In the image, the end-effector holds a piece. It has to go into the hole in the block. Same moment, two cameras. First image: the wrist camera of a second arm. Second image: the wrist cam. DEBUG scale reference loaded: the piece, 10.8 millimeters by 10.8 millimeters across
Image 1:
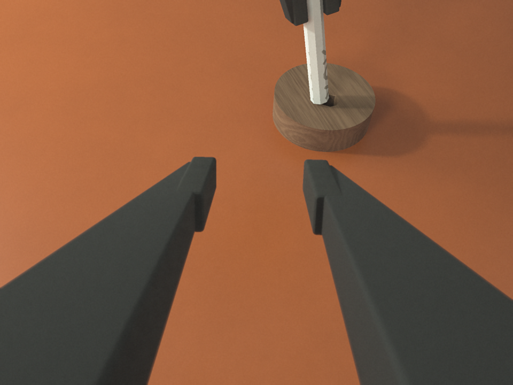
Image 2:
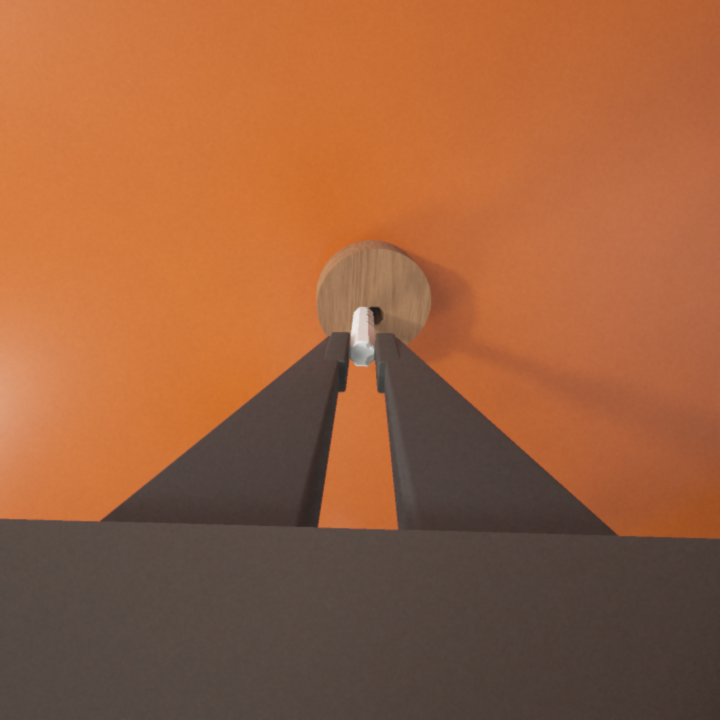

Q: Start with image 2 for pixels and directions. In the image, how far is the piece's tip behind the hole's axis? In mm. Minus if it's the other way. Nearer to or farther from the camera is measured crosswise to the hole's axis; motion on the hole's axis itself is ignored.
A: -2.8

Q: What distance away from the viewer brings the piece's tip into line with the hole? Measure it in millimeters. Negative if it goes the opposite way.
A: +2.8

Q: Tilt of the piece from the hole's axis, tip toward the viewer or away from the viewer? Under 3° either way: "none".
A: Away

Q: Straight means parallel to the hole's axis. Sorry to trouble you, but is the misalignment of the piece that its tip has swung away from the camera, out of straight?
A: Yes
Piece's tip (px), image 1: [319, 100]
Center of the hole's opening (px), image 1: [329, 99]
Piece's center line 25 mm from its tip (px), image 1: [317, 65]
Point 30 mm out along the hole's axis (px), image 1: [336, 61]
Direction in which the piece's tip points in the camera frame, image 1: [0.16, 0.70, 0.70]
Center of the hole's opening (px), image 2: [374, 316]
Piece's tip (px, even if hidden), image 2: [363, 316]
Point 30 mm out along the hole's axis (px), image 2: [382, 339]
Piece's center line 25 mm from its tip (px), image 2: [363, 326]
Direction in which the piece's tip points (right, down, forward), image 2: [0.01, -0.33, 0.95]
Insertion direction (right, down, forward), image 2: [-0.11, -0.50, 0.86]
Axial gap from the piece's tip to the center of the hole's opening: 1.3 mm
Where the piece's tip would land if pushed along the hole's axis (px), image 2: [363, 315]
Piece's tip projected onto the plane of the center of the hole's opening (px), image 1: [319, 101]
